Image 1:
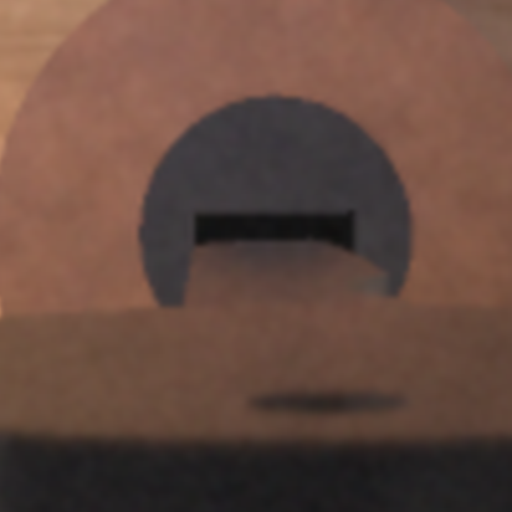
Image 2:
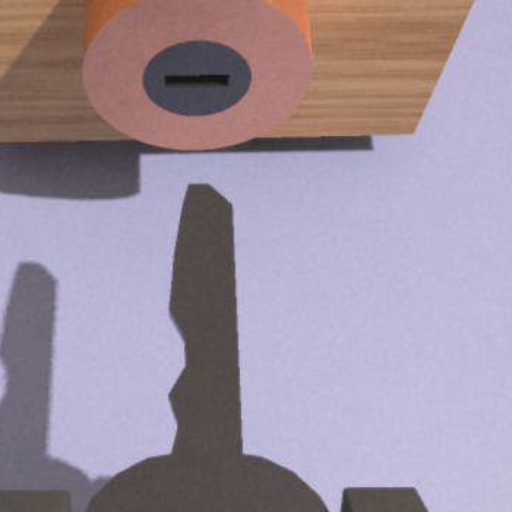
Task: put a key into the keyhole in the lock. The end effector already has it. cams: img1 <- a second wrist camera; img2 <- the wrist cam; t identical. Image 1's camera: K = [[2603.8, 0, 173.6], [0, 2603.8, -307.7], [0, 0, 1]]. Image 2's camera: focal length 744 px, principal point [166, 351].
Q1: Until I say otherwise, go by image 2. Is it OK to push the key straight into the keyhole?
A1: Yes. It's lined up and straight, so push it straight in.
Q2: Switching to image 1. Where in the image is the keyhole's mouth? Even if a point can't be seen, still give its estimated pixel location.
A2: [275, 233]
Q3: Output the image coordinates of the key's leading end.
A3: [284, 261]
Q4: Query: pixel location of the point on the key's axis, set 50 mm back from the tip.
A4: [322, 435]
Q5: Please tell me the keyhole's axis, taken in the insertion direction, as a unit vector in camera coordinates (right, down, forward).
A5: [0.02, 0.13, 0.99]
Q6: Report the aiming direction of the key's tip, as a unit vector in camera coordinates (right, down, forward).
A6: [0.02, 0.13, 0.99]
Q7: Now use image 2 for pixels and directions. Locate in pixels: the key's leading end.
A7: [198, 188]
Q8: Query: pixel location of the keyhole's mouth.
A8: [196, 80]
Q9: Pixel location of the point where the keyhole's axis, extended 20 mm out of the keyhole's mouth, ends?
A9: [199, 216]
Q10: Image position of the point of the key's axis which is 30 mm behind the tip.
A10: [203, 429]
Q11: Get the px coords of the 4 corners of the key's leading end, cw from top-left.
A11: [188, 183], [208, 183], [208, 192], [188, 192]
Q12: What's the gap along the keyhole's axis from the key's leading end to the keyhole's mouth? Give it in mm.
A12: 16.0 mm
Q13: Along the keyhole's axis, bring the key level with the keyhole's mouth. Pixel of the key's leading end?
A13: [196, 80]
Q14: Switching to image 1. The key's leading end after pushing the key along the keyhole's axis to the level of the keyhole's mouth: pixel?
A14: [278, 234]
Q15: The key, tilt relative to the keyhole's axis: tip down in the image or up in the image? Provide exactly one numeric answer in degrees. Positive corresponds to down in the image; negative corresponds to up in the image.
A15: 0
